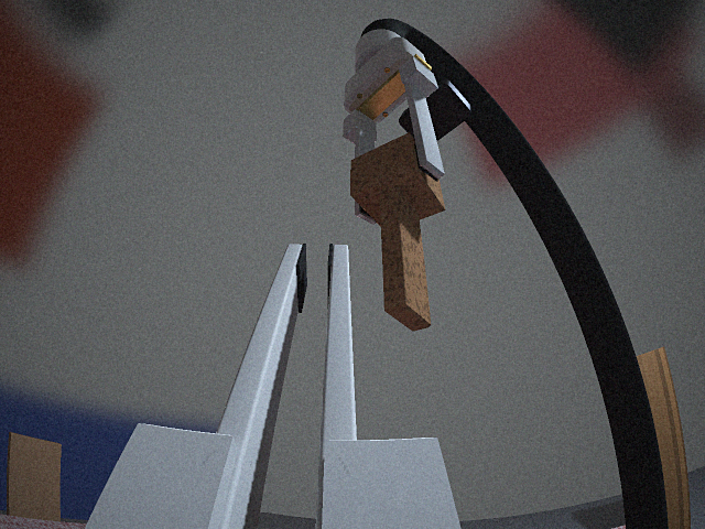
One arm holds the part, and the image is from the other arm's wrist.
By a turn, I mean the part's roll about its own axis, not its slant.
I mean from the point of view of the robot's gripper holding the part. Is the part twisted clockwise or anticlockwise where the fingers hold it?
anticlockwise
